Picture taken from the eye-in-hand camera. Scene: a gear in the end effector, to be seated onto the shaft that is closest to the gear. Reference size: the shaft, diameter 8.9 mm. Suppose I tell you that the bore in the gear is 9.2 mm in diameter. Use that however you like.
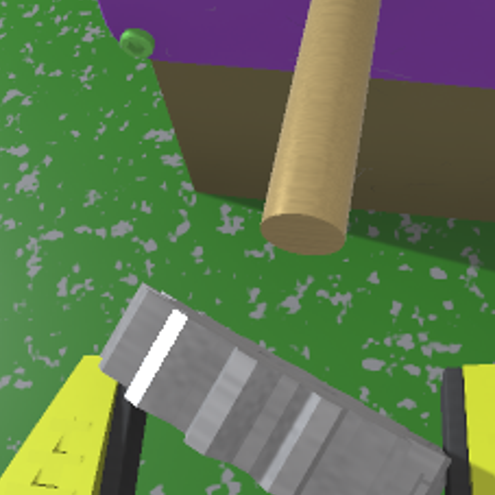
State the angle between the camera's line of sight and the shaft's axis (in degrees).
62°
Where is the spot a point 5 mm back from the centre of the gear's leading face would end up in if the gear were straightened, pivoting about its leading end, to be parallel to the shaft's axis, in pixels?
(291, 422)
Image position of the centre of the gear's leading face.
(298, 374)
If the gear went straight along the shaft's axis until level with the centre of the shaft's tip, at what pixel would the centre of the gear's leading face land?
(319, 250)
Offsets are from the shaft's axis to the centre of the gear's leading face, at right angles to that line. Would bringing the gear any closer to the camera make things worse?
No
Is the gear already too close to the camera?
No
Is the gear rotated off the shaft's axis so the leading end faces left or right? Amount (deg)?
Right, 20°
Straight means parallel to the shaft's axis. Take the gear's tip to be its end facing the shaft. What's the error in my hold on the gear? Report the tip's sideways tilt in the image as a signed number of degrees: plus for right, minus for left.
20°
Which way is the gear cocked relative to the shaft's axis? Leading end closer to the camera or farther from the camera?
Closer
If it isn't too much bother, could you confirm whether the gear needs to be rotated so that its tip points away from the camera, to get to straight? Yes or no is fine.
Yes
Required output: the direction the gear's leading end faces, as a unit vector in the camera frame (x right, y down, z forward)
[0.48, -0.83, 0.27]
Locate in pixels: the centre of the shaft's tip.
(302, 235)
